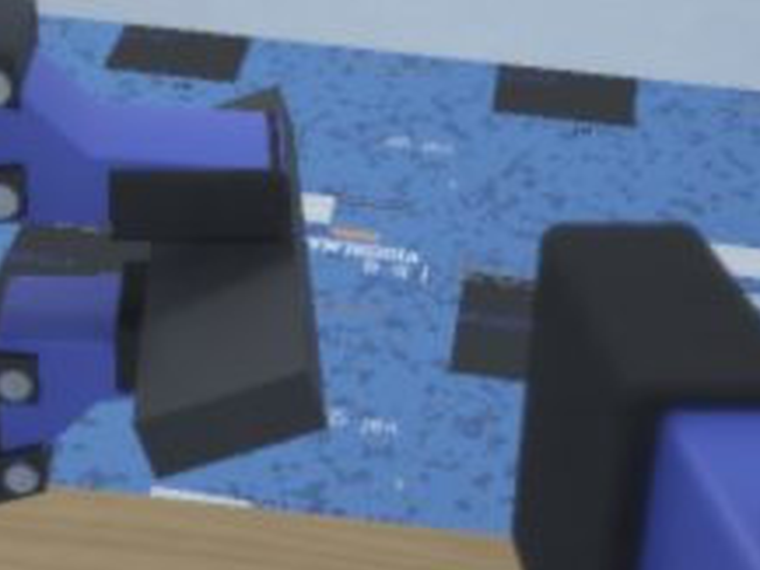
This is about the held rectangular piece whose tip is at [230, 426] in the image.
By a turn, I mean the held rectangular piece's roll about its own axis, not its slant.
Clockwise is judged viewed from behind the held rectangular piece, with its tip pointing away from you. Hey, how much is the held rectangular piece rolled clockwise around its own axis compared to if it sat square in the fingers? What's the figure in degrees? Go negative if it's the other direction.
+19
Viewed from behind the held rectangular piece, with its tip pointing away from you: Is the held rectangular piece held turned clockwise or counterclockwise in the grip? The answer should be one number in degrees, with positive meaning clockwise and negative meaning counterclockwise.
+19
